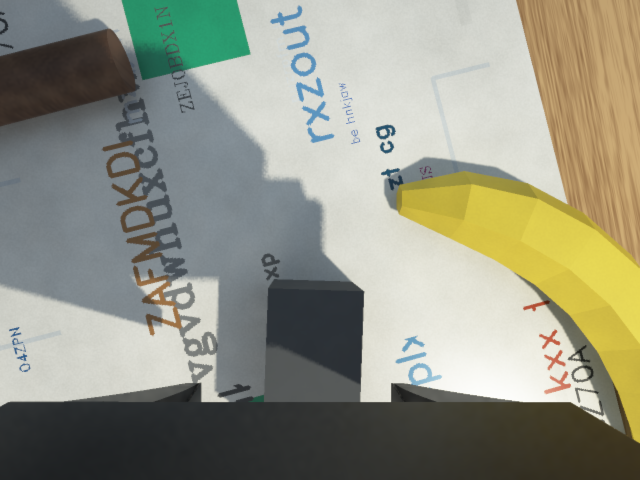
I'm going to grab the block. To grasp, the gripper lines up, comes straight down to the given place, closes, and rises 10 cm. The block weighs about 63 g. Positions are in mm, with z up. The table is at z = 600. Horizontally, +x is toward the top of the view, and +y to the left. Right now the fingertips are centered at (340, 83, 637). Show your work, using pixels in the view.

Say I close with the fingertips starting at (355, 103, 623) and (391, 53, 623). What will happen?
Open fingertips: (239, 337) and (381, 236)
Their height above the table: 23 mm
Way in: clear.
The fingers overlap it by 12 mm from their tips.
They meet a corner or a slope.
That's too steep for friction to hold.
Answer: It slips out as the fingers close.
